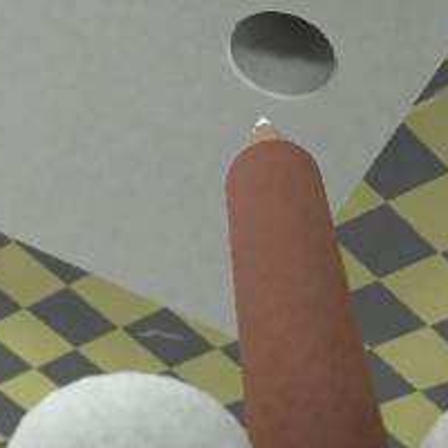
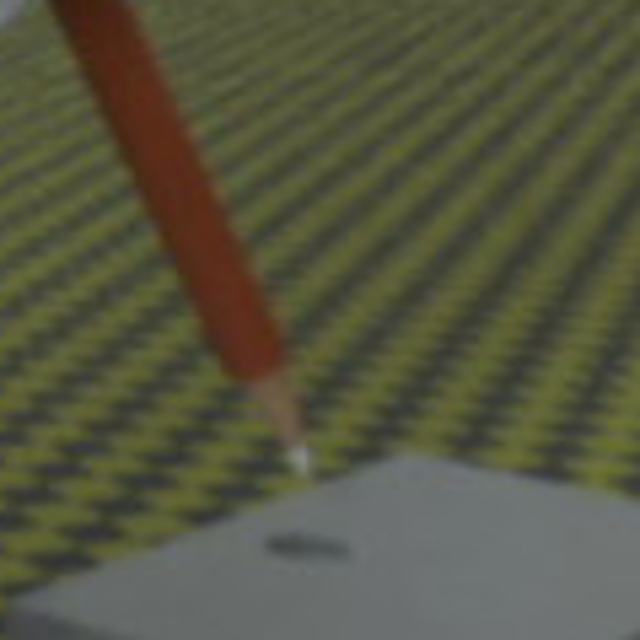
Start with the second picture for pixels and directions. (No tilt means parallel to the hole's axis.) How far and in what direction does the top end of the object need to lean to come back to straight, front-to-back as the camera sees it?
26.2° away from the camera

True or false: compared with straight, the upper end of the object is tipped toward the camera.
True

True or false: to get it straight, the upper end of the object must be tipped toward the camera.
False

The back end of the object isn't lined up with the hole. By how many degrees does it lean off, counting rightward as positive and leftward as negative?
-20.7°

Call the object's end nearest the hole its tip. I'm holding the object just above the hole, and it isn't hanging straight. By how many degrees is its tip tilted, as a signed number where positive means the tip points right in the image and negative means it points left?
20.7°

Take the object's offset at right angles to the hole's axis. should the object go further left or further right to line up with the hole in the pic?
further right

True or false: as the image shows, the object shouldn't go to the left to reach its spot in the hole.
True
